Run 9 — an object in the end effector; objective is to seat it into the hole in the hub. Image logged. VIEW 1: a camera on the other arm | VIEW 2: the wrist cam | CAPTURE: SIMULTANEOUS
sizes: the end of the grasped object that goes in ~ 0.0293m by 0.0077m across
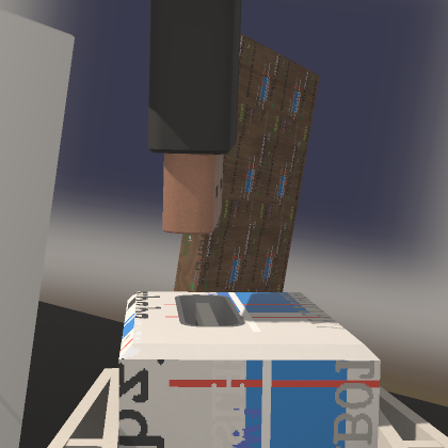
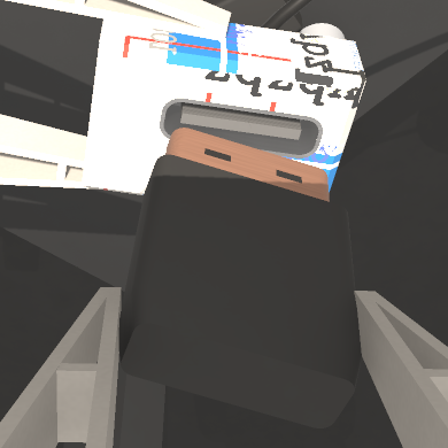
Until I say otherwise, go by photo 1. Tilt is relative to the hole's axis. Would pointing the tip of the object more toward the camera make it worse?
No

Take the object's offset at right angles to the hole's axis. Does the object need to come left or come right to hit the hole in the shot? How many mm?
Right, 2 mm

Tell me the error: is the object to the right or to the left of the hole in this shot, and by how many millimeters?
To the left, 2 millimeters

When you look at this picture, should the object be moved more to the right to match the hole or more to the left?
right
